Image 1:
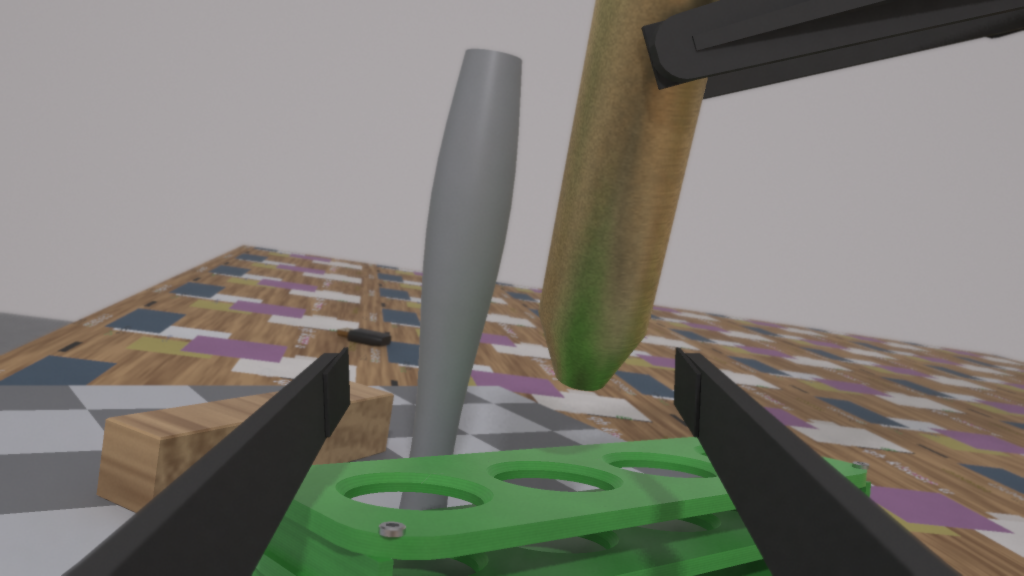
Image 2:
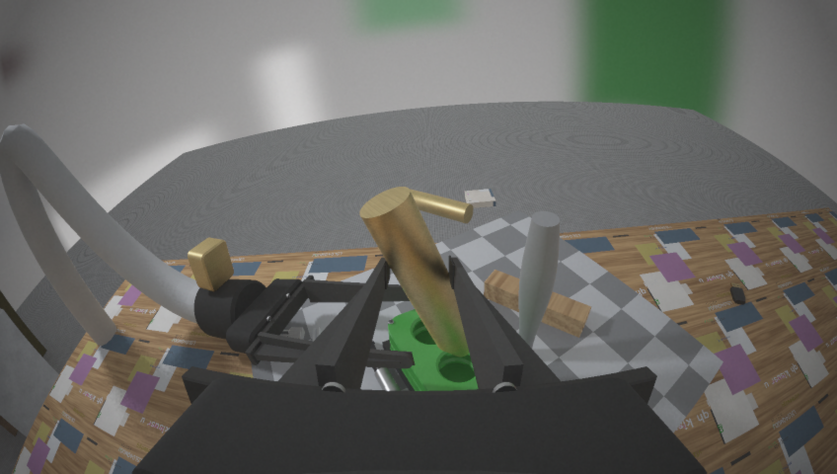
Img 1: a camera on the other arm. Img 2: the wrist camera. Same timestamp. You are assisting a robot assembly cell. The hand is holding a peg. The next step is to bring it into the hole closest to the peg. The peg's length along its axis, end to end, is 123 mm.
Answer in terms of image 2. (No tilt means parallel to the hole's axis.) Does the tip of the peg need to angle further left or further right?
Further left
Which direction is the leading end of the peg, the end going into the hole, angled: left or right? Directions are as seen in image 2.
right
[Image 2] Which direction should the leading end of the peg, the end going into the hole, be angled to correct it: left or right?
left
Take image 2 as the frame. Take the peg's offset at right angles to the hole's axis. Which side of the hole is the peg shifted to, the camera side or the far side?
The camera side, 4.7 mm.
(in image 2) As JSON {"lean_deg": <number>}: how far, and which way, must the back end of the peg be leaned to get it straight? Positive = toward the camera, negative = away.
{"lean_deg": -5}
